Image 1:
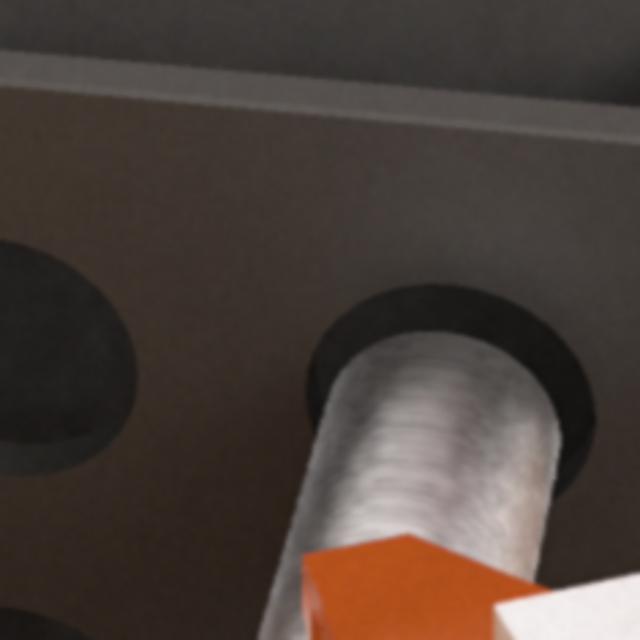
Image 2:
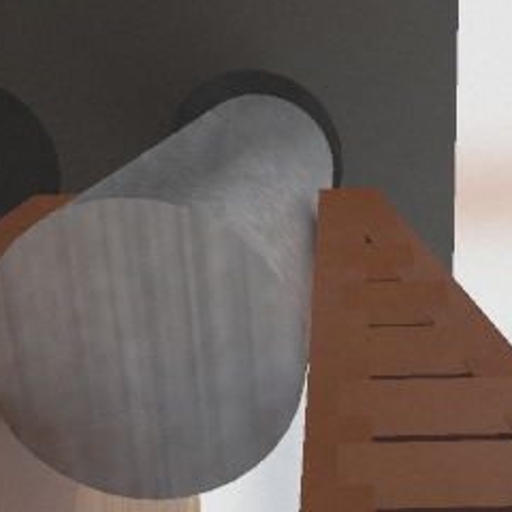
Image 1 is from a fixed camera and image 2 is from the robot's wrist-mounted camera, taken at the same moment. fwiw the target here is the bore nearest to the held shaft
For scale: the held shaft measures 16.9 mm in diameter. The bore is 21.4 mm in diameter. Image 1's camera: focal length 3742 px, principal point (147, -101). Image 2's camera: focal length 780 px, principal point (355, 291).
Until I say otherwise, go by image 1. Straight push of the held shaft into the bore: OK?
Yes. It's lined up and straight, so push it straight in.
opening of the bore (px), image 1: (449, 407)
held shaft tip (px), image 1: (442, 430)
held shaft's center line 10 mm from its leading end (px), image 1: (421, 513)
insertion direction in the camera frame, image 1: [0.21, -0.46, 0.86]
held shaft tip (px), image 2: (259, 170)
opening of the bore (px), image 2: (253, 162)
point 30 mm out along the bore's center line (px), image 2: (209, 224)
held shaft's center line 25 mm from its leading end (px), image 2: (224, 225)
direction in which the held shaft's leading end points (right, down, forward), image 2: [0.00, -0.33, 0.94]
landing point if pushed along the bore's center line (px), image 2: (263, 163)
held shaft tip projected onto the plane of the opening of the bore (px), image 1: (451, 393)
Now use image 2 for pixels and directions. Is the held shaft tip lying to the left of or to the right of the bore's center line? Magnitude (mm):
right, 1.2 mm
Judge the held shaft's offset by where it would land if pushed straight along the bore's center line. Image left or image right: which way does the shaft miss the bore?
Image right
